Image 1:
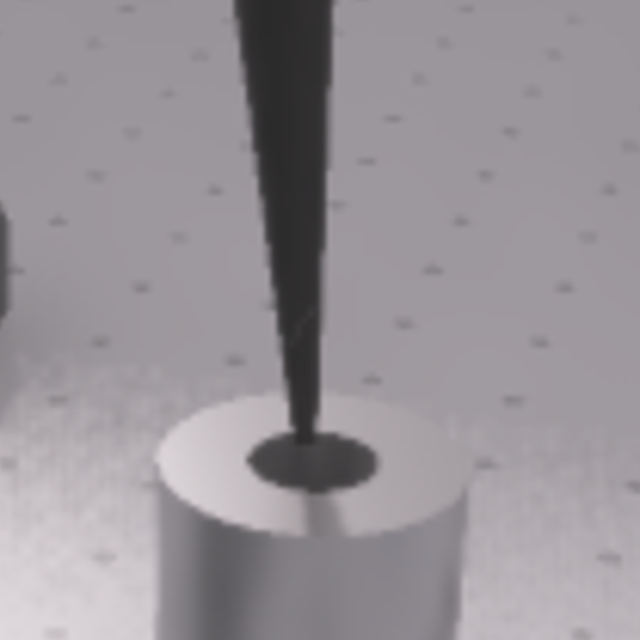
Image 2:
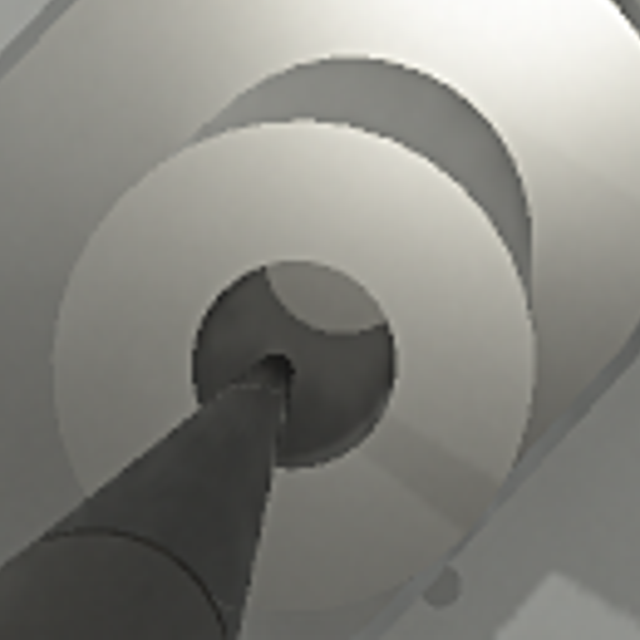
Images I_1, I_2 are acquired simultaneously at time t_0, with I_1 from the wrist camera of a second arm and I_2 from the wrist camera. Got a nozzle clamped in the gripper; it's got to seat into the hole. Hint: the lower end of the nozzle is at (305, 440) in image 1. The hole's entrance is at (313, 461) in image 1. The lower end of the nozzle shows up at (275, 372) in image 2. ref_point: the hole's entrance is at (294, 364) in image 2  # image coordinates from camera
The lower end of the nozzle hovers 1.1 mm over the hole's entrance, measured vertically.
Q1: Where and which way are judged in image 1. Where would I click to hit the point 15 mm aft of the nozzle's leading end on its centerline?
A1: (292, 187)
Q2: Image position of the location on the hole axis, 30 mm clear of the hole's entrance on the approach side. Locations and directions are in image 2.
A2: (223, 522)
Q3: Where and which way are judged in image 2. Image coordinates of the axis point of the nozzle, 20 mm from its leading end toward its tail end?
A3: (190, 509)
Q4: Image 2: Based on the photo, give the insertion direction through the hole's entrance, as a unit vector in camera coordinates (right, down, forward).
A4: [-0.04, 0.11, 0.99]
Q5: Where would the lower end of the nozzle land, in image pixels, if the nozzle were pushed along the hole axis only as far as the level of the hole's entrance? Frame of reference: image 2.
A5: (277, 368)
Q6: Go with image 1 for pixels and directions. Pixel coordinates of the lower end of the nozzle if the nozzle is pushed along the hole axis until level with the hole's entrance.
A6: (304, 458)
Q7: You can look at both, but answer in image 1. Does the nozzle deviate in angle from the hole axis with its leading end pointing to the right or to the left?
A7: right
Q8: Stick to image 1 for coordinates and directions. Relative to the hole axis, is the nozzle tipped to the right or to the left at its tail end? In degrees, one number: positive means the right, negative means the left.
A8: -4.5
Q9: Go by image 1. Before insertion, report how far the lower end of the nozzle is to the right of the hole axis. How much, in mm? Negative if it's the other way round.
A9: -0.5
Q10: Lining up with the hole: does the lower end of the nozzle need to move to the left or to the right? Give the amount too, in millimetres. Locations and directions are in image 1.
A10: 0.5 mm right
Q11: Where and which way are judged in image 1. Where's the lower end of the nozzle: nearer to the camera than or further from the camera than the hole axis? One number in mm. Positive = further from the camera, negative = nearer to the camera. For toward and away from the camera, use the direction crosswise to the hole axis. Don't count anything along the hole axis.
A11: 0.3
